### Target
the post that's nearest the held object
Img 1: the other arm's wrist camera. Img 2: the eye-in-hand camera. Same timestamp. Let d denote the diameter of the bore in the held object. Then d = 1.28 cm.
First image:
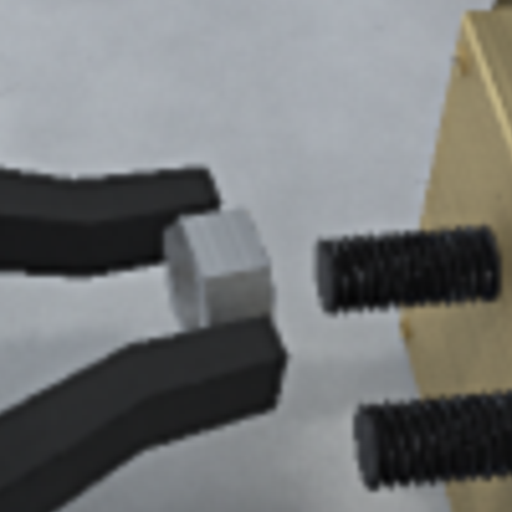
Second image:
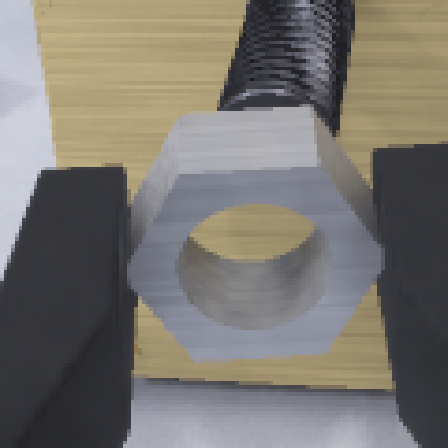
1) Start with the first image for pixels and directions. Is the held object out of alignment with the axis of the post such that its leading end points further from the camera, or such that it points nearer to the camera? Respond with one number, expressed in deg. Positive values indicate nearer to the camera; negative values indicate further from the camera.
-9
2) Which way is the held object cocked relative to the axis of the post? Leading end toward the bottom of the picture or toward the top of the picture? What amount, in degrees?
up, 6 degrees
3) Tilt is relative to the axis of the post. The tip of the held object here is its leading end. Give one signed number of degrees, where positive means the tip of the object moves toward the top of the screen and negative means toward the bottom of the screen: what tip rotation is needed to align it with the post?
-6
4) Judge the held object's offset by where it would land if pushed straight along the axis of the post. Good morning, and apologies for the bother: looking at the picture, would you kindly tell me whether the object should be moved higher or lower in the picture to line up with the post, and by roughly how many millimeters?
Lower, by 1 mm
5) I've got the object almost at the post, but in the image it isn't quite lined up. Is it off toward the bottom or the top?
top
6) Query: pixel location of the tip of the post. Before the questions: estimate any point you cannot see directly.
(322, 276)
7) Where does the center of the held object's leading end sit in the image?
(250, 277)
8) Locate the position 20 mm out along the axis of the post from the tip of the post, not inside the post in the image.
(188, 287)
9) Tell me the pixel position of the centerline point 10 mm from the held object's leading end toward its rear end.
(186, 289)
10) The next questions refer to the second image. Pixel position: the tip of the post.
(272, 141)
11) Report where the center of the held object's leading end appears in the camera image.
(251, 202)
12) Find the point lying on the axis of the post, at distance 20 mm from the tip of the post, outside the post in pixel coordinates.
(241, 273)
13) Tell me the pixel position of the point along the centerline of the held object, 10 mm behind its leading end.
(255, 267)
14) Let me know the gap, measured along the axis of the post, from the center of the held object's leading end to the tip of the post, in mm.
11 mm
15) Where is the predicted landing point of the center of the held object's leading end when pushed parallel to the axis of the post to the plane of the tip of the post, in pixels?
(267, 135)
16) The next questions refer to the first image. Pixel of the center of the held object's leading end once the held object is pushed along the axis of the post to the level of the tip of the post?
(321, 271)
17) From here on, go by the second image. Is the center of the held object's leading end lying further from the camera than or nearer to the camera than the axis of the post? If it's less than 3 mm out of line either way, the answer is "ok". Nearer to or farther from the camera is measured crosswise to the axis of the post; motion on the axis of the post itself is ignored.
ok
